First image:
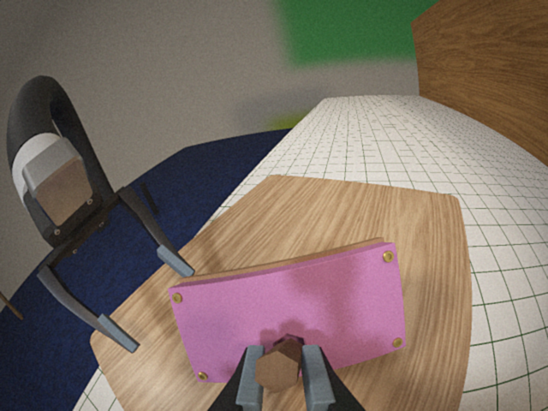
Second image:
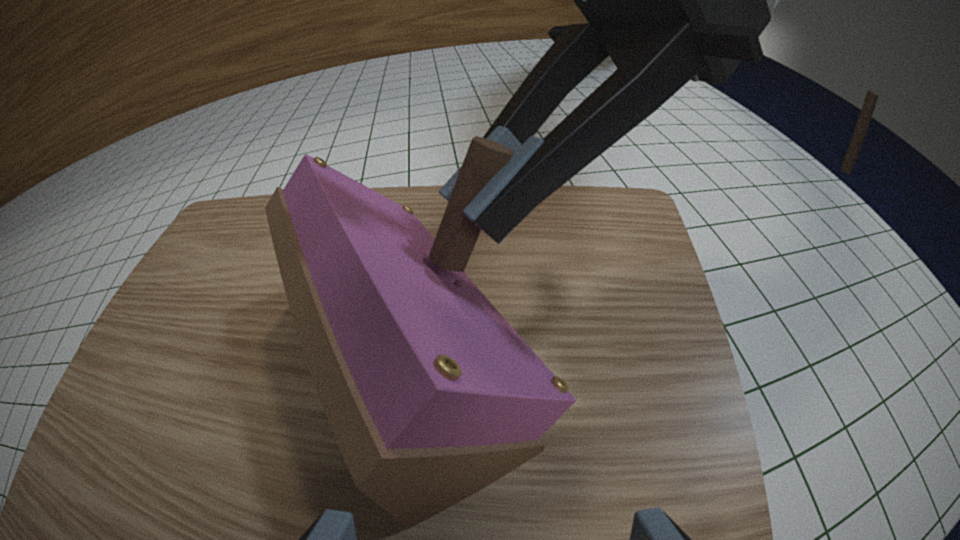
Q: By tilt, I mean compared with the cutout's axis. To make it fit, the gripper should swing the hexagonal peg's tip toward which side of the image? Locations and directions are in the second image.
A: Left

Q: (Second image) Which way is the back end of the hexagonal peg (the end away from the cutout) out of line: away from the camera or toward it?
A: Toward it

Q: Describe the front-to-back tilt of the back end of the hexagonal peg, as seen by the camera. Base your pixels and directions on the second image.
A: Leaning toward the camera

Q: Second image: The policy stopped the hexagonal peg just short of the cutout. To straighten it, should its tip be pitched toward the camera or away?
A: Its tip should be pitched toward the camera.

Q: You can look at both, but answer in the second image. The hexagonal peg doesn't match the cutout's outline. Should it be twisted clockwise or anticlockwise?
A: anticlockwise
